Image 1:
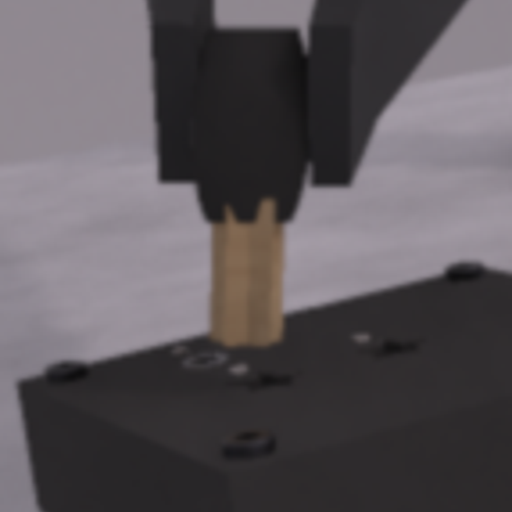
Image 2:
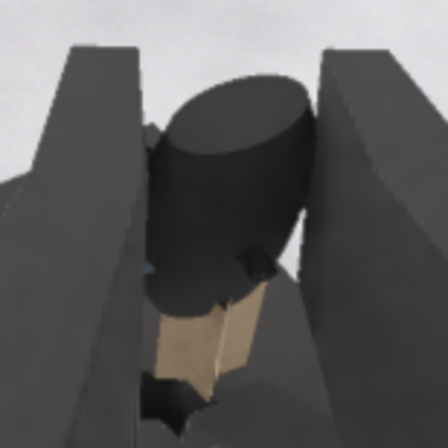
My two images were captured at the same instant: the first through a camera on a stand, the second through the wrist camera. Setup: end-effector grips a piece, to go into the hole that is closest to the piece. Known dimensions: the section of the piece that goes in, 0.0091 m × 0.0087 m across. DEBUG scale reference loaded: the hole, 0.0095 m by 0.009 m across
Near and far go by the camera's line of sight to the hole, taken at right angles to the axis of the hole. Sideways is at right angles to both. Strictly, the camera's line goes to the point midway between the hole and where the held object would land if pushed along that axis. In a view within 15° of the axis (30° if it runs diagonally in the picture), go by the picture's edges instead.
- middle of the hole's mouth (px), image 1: [267, 381]
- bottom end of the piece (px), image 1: [245, 341]
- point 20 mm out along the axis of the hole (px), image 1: [245, 224]
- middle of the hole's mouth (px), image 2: [168, 397]
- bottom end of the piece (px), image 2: [197, 358]
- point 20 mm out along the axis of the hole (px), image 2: [213, 280]
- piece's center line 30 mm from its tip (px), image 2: [227, 181]
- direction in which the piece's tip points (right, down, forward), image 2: [-0.03, 0.62, 0.78]
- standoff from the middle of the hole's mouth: 6 mm
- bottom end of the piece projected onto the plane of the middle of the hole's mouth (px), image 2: [185, 388]
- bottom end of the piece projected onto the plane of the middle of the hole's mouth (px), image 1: [251, 385]
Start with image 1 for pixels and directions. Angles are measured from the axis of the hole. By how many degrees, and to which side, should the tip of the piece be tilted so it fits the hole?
9° to the right
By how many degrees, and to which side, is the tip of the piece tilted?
9° to the left
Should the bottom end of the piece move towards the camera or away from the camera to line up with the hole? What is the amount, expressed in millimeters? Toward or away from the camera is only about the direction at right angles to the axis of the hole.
away, 1 mm
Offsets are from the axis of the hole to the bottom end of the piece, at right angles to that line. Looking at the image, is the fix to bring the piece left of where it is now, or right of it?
The fix is to bring it right.
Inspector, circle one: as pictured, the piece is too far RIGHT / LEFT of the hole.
Left
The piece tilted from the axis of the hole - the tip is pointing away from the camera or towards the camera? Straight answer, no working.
towards
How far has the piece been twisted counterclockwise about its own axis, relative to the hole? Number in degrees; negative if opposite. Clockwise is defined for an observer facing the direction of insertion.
-7
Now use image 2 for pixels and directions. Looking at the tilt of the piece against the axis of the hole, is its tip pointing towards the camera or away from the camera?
away
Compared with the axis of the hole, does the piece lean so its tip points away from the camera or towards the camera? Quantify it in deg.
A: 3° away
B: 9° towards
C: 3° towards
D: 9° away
D
